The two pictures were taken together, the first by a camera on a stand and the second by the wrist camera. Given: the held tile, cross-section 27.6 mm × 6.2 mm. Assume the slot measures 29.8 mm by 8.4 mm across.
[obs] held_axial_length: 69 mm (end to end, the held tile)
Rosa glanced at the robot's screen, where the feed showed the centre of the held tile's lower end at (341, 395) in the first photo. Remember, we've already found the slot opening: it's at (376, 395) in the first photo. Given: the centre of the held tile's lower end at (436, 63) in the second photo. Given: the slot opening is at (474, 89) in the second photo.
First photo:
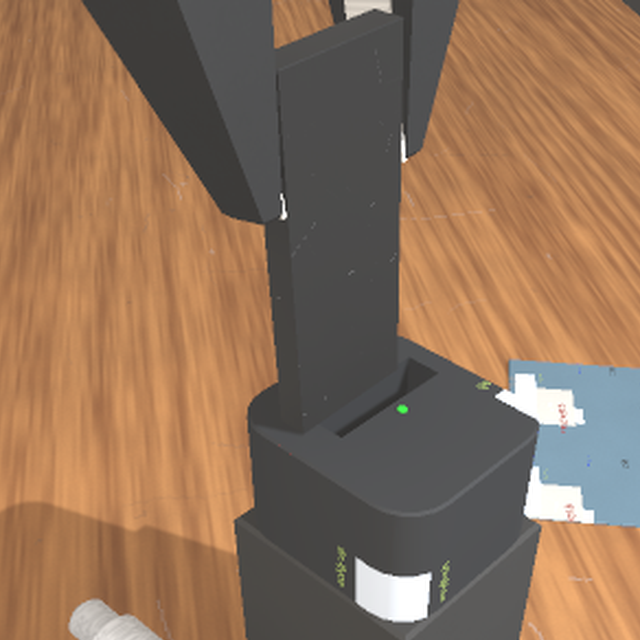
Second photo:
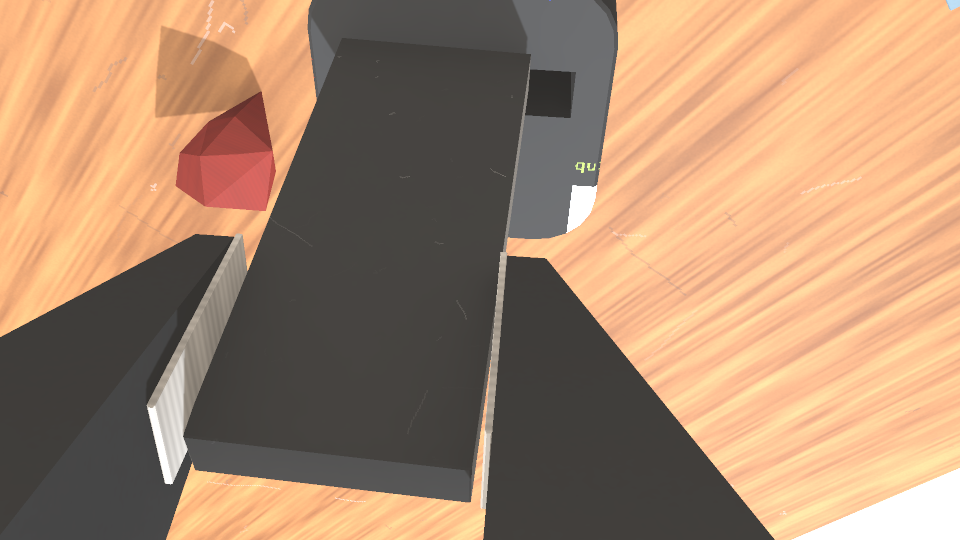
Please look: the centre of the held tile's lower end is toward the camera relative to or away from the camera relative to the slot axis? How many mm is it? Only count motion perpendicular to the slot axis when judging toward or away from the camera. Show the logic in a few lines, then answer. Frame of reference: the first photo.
The first photo: tip at (341, 395), slot at (376, 395)
The second photo: tip at (436, 63), slot at (474, 89)
Let g be the gap along the axis, d the offset away from the first photo's camera, and s the offset to the right in the first photo
s ≈ -7.3 mm
In the first photo it looks -0.1 mm out along the axis: 0.8 g + 0.6 d + 0.01 s = -0.1
In the second photo it looks -2.9 mm out along the axis: 0.58 g - 0.6 d + 0.55 s = -2.9
Solving: g = 0.8 mm, d = -1.1 mm
Final answer: 1.1 mm toward

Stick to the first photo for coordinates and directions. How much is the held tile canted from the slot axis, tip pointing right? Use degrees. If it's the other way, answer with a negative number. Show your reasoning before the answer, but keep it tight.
Tip at (341, 395)
50 mm back along its center line: (333, 158)
If it were straight, that would be at (341, 153)
The difference has a component of 8.0 px left
At about 5.98 px/mm, that's 8.0 / 5.98 = 1.3 mm
Its tail end leans asin(1.3 / 50) = 1° that way, so its tip points right
Final answer: +1

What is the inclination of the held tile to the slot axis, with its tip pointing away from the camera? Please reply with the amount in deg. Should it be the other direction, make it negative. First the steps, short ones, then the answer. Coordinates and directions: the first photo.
If it were straight, the held tile would be seen about 53° from end-on
It's seen about 51° from end-on
Its tail end leans 53 - 51 = 2° toward the camera, so its tip points away from the camera
Final answer: +2

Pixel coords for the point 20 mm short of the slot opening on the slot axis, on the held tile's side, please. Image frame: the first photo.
(379, 310)

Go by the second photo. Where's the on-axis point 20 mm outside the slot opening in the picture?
(463, 175)

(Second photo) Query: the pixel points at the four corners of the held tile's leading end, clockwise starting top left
(342, 37), (531, 53), (528, 89), (345, 73)

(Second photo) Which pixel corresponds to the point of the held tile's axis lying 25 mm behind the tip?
(407, 173)

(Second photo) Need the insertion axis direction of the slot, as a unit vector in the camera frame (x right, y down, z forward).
[0.07, -0.72, 0.69]

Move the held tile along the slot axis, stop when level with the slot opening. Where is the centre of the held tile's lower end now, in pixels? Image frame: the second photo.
(436, 60)

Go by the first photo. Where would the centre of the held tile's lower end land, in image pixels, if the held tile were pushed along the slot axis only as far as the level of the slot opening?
(341, 398)

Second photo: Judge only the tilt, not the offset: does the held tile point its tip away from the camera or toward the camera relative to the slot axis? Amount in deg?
1° toward
